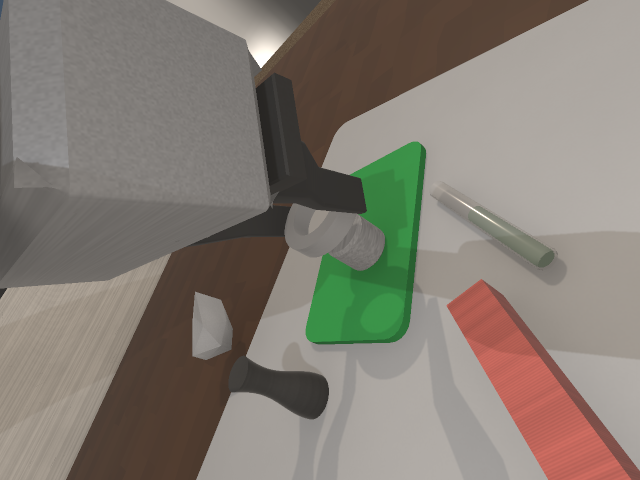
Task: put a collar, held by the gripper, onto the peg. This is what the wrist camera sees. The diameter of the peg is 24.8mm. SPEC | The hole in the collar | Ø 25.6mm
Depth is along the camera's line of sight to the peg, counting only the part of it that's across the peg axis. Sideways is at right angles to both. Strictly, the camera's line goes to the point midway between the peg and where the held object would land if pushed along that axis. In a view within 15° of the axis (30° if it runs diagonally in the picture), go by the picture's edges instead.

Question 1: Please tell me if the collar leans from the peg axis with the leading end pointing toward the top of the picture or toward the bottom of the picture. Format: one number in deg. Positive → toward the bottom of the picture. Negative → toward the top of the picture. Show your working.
Leading end at (327, 218)
10 mm back along its center line: (310, 208)
If it were straight, that would be at (310, 207)
The difference has a component of 0.2 px toward the bottom of the picture
At about 2.29 px/mm, that's 0.2 / 2.29 = 0.1 mm
Its rear end leans asin(0.1 / 10) = 1° that way, so its leading end points toward the top of the picture
Answer: -1
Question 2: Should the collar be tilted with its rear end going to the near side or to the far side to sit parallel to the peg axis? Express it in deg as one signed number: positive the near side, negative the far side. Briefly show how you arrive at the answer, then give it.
If it were straight, the collar would be seen about 61° from end-on
It's seen about 58° from end-on
Its rear end leans 61 - 58 = 3° to the near side, so its leading end points to the far side
Answer: -3
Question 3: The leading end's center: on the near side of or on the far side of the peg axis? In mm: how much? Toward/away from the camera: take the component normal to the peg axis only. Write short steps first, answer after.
Leading end at (327, 218), peg at (341, 232)
Gap along the axis ≈ 16.5 mm
Pushed straight on, it lands at (352, 234)
Its miss has a component of 10.8 px to the near side
Scale that way ≈ 1.12 px/mm
Offset = 10.8 / 1.12 = 9.6 mm
Answer: 9.6 mm to the near side
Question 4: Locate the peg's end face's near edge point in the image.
(351, 239)
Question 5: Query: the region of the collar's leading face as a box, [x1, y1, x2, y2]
[299, 181, 359, 257]
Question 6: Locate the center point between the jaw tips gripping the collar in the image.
(322, 210)
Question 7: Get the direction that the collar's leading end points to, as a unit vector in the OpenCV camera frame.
[0.73, 0.42, 0.55]
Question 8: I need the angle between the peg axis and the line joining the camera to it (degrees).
58
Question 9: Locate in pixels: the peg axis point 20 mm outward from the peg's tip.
(310, 213)
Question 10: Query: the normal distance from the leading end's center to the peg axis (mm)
9.8
